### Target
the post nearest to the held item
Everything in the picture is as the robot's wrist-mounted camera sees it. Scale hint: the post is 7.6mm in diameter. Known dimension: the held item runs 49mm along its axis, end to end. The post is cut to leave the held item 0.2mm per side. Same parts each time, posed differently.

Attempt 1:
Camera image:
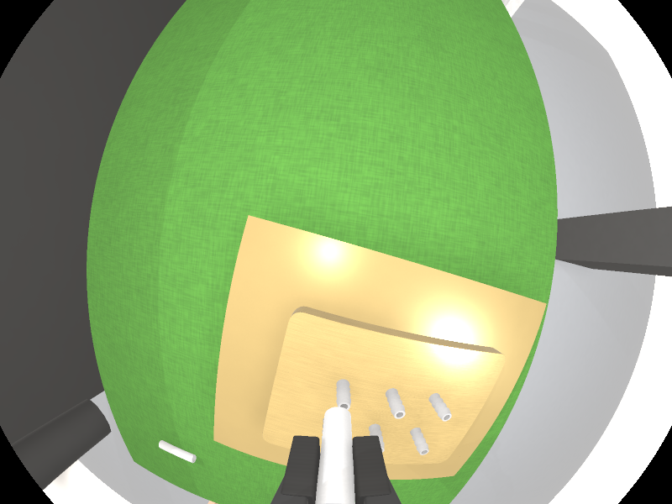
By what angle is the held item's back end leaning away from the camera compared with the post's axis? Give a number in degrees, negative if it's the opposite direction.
0
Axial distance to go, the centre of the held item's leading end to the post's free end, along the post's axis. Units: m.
0.0104 m

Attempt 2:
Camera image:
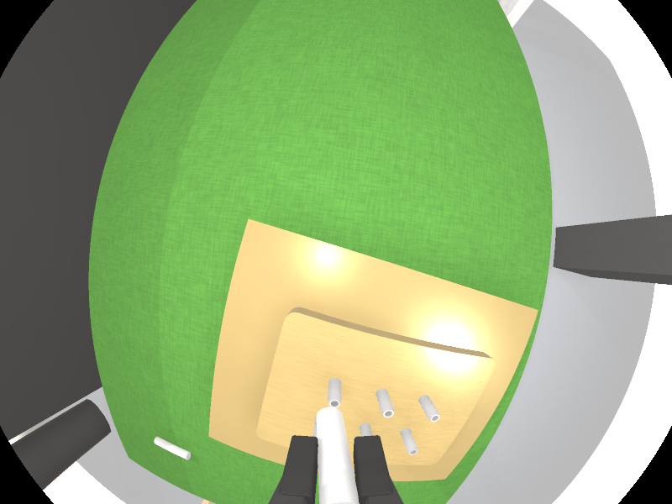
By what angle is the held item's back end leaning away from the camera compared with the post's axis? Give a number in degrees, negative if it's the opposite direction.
1
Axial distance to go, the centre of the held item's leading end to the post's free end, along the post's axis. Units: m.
0.0154 m

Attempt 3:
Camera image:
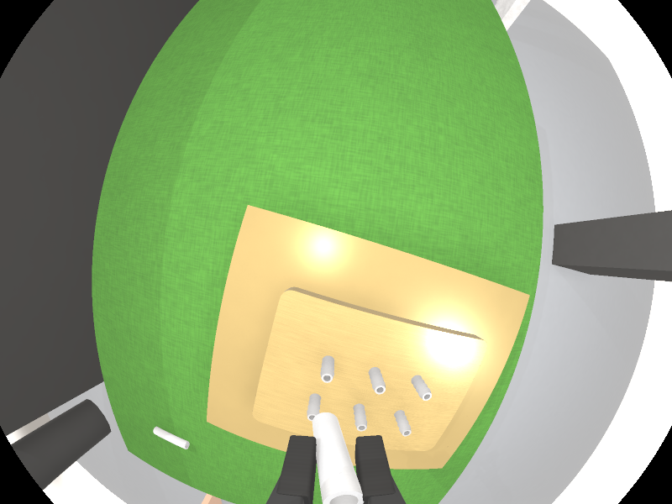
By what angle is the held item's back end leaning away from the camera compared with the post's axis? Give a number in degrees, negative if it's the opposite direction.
-10
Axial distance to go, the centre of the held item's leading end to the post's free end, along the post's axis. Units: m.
0.0247 m

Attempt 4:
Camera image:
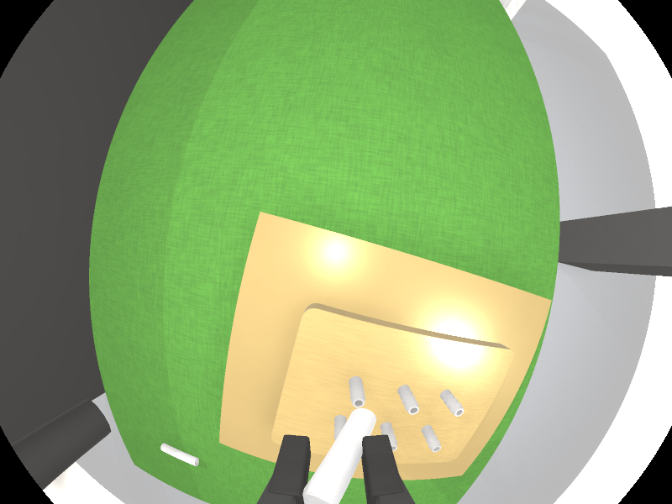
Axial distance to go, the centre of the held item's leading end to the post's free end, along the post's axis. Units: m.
0.0111 m

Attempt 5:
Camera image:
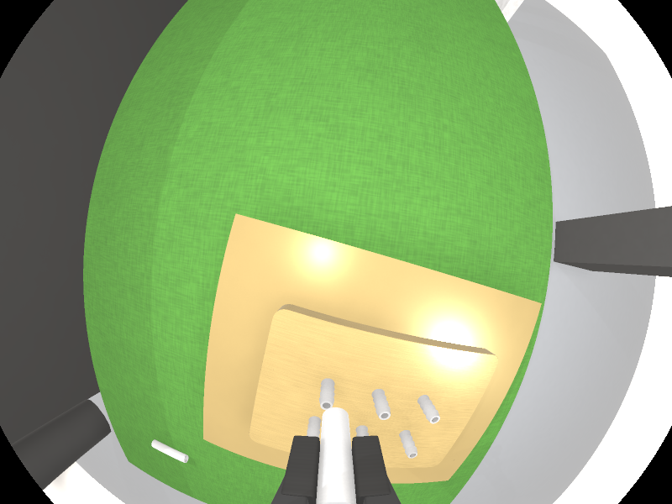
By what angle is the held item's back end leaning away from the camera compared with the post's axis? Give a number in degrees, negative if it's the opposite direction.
0
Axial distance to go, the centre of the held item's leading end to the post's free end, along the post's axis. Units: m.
0.0088 m

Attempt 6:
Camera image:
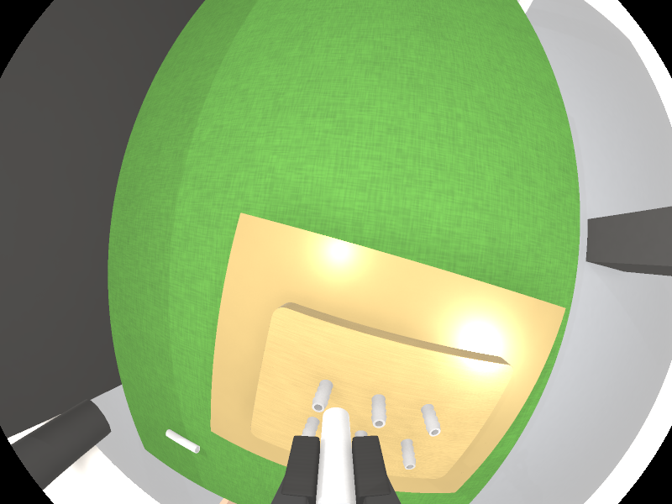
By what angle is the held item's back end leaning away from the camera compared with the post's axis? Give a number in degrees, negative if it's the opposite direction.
-2
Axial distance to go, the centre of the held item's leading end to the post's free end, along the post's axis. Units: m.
0.0046 m

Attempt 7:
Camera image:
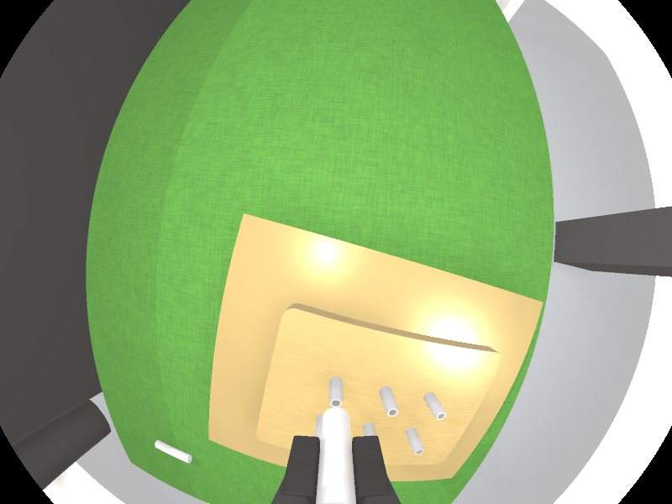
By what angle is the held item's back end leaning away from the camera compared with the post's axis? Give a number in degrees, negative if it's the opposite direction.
0
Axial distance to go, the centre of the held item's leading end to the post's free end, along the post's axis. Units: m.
0.0107 m

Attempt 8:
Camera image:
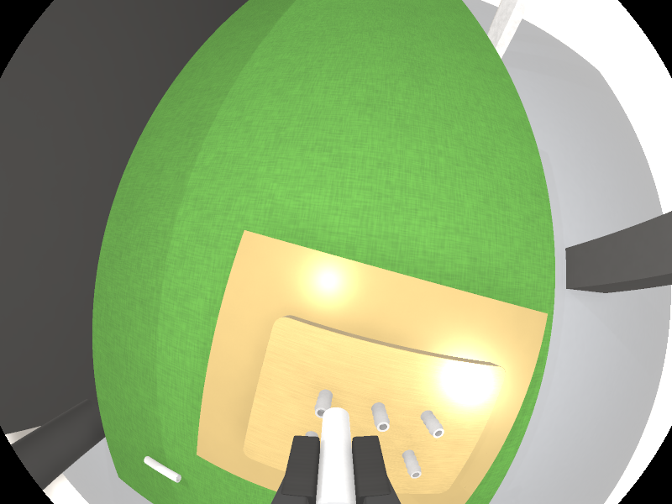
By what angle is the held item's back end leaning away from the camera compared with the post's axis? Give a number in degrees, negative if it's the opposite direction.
10
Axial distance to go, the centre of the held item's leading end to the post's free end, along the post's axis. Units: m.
0.0029 m
